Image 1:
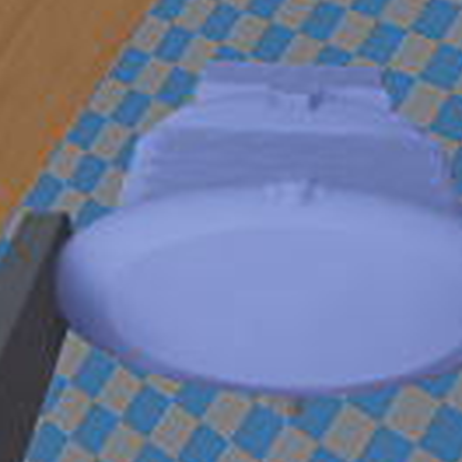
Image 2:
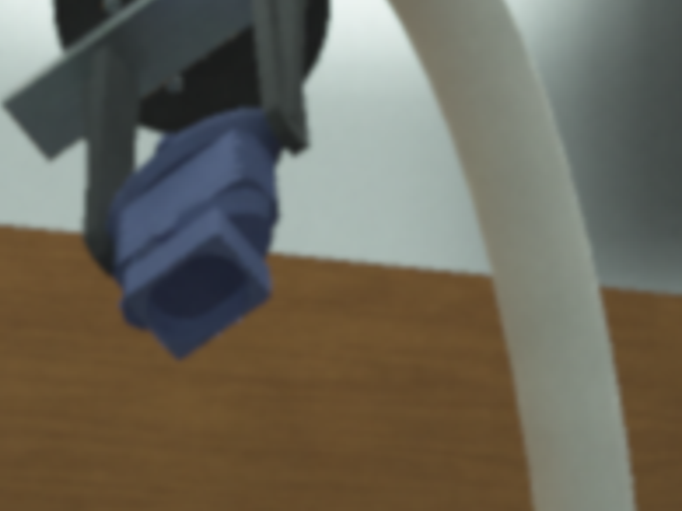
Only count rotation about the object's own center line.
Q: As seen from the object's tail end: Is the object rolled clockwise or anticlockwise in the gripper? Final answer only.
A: clockwise

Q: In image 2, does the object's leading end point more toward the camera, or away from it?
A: toward

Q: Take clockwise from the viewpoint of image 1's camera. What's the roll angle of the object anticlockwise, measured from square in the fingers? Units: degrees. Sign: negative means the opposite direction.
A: -2
